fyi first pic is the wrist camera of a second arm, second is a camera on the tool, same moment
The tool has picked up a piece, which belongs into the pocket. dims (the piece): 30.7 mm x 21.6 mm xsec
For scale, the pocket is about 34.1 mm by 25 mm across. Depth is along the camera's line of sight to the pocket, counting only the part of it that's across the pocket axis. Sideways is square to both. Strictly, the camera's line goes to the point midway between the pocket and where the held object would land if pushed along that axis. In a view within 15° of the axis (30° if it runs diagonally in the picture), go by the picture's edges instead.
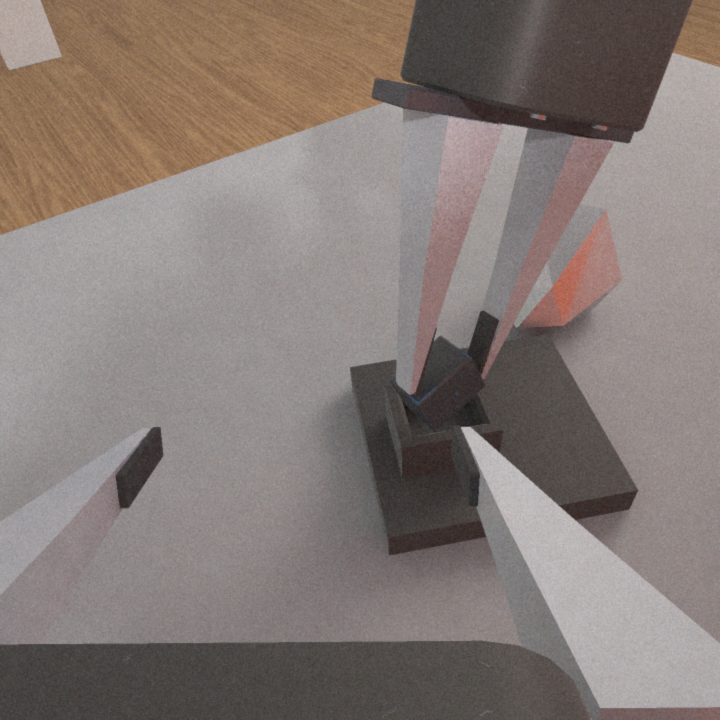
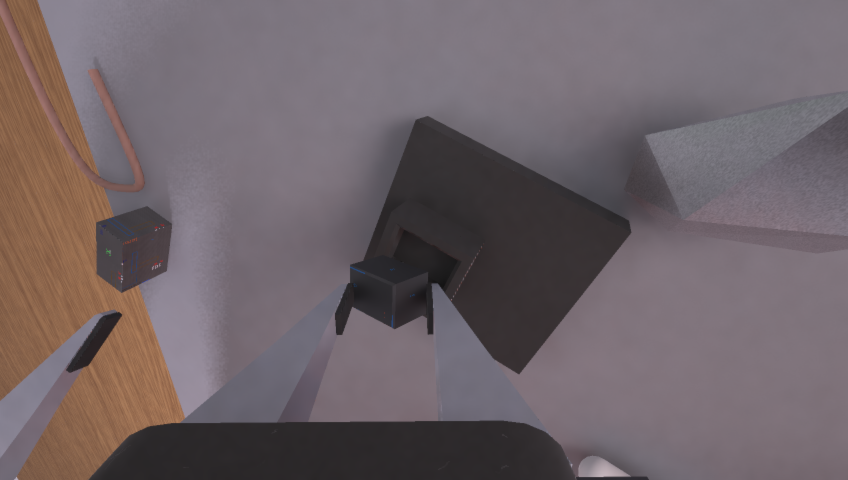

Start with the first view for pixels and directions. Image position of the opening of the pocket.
[441, 407]

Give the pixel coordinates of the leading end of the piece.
[445, 397]

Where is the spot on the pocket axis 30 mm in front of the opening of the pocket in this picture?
[443, 363]

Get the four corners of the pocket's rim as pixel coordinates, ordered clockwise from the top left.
[400, 394], [468, 382], [484, 421], [412, 433]

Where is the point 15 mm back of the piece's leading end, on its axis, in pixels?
[435, 378]

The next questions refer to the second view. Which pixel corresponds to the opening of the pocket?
[418, 263]

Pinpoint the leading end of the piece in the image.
[405, 282]

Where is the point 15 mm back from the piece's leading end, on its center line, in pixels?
[382, 291]

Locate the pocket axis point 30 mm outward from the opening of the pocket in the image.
[393, 292]

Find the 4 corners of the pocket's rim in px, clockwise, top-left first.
[398, 228], [456, 262], [437, 297], [383, 265]

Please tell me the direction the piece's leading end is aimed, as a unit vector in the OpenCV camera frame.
[0.66, -0.19, 0.73]

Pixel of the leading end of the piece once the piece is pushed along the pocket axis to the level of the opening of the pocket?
[415, 271]

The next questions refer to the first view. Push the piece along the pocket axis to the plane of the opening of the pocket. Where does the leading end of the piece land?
[444, 415]

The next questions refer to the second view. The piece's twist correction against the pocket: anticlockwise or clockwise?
The twist correction is clockwise.

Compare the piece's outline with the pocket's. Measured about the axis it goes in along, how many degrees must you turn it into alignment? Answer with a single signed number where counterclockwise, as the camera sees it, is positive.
-24.1 degrees

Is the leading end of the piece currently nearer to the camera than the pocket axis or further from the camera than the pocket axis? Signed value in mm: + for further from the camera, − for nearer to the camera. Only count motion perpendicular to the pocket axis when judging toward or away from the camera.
4.9

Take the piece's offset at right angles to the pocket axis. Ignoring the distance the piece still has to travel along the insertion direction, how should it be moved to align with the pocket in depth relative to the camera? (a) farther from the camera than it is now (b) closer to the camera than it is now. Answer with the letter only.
b

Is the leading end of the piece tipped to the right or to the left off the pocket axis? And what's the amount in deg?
20.4° right

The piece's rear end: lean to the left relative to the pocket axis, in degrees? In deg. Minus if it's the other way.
20.4
